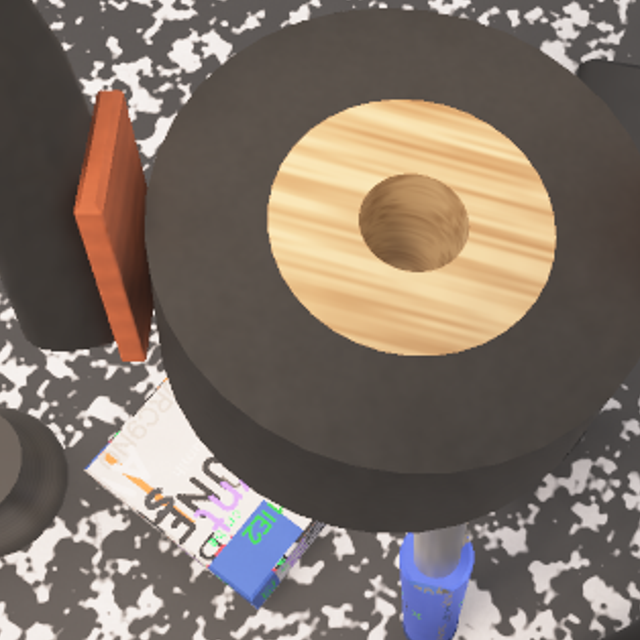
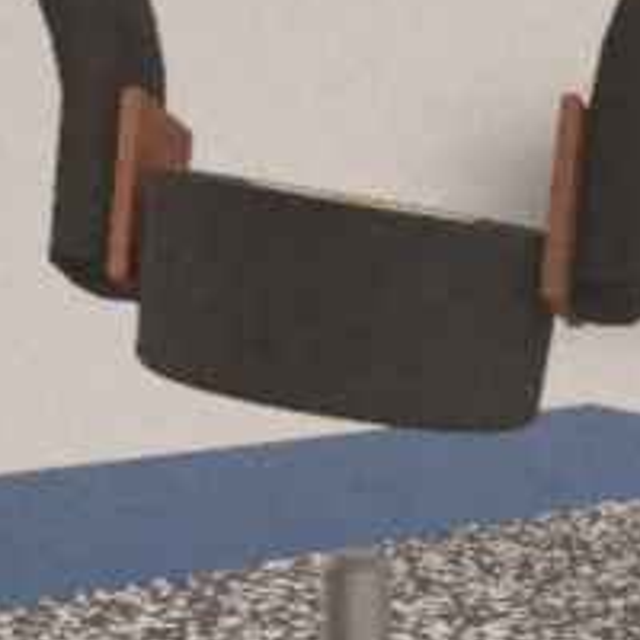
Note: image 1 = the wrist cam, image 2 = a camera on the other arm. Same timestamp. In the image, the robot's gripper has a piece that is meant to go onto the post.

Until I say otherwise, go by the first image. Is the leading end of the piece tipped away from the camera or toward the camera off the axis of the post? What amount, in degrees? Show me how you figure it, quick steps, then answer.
If it were straight, the piece would be seen about 20° from end-on
It's seen about 25° from end-on
Its tail end leans 25 - 20 = 5° away from the camera, so its leading end points toward the camera
=> toward, 5 degrees

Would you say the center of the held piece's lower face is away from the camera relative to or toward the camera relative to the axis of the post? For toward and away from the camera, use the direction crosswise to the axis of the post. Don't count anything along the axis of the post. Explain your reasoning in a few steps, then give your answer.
The first image: leading end at (388, 316), post at (446, 458)
The second image: leading end at (338, 390), post at (354, 552)
Let g be the gap along the axis, d the offset away from the first image's camera, and s the offset to the right in the first image
s ≈ -5.5 mm
In the first image it looks 12.3 mm out along the axis: 0.24 g + 0.97 d + 0.09 s = 12.3
In the second image it looks 16.1 mm out along the axis: 0.97 g + 0.22 d - 0.09 s = 16.1
Solving: g = 13.9 mm, d = 9.8 mm
=> away

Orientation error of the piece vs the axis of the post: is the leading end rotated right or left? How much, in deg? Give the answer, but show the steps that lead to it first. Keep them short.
Leading end at (388, 316)
10 mm back along its center line: (402, 267)
If it were straight, that would be at (386, 274)
The difference has a component of 15.3 px right
At about 12.08 px/mm, that's 15.3 / 12.08 = 1.3 mm
Its tail end leans asin(1.3 / 10) = 7° that way, so its leading end points left
=> left, 7 degrees
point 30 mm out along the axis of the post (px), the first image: (455, 364)
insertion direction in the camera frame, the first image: [-0.05, 0.34, 0.94]
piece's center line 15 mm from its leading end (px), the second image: (359, 234)
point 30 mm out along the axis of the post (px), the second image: (353, 226)
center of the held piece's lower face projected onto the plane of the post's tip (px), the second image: (339, 526)
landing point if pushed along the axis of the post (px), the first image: (391, 363)

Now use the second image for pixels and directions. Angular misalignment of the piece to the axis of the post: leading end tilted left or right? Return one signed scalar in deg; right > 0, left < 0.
-8
